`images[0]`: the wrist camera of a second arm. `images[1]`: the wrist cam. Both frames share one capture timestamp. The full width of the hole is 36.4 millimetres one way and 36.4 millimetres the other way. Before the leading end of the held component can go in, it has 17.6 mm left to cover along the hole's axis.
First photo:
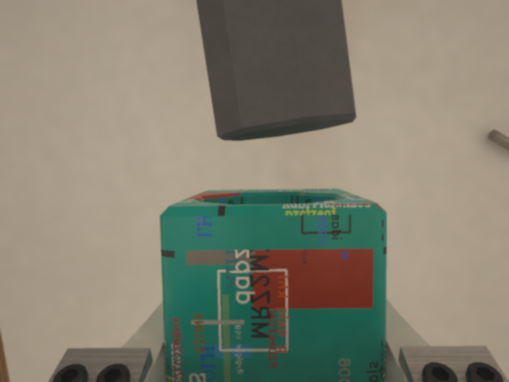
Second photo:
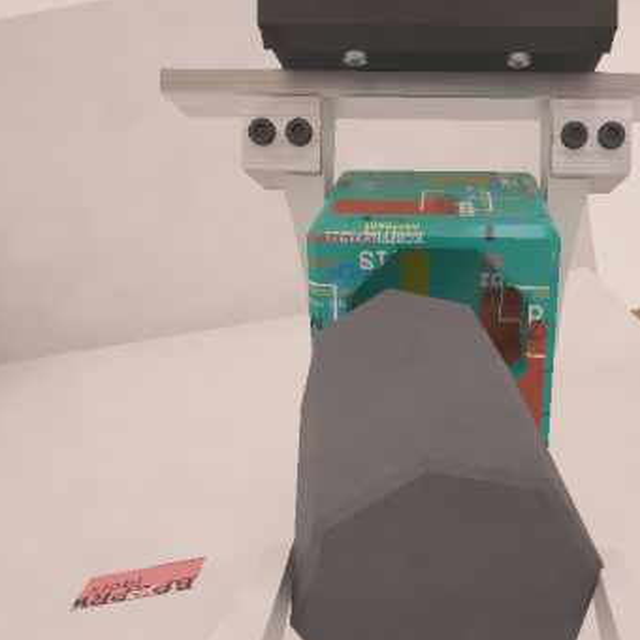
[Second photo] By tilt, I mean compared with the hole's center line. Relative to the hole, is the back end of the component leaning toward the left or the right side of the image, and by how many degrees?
Toward the right side, 7 degrees

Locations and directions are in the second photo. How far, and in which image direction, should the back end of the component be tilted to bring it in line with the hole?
7° to the left

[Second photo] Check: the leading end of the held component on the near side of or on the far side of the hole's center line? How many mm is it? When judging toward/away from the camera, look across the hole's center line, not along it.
3 mm to the far side

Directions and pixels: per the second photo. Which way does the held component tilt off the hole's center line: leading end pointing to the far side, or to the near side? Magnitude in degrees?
1 degree to the far side

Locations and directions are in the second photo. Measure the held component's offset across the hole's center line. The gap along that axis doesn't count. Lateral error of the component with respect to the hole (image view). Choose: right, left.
Left

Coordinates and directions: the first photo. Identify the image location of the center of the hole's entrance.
(269, 197)

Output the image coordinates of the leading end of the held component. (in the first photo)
(288, 131)

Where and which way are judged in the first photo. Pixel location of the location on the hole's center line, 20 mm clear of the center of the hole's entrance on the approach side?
(268, 121)

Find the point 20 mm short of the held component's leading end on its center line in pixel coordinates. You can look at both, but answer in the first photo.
(278, 56)

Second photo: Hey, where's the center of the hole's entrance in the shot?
(436, 338)

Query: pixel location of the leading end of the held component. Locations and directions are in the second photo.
(405, 385)

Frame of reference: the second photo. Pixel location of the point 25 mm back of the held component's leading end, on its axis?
(418, 447)

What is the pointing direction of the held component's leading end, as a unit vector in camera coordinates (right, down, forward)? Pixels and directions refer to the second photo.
[-0.11, -0.38, 0.92]

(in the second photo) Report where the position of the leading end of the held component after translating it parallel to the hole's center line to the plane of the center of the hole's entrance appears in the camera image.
(409, 349)

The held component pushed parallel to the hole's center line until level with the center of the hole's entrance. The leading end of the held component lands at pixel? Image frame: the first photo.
(289, 195)

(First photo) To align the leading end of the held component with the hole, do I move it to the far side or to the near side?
near side

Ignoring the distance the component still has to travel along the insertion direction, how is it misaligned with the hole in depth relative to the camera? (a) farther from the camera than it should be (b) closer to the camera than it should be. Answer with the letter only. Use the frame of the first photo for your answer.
a
